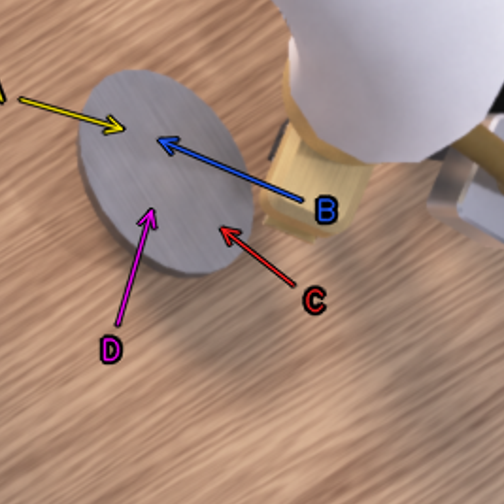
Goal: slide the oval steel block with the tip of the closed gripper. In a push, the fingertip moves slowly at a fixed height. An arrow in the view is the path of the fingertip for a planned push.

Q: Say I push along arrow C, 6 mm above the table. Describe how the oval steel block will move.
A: It slides along with almost no turn.
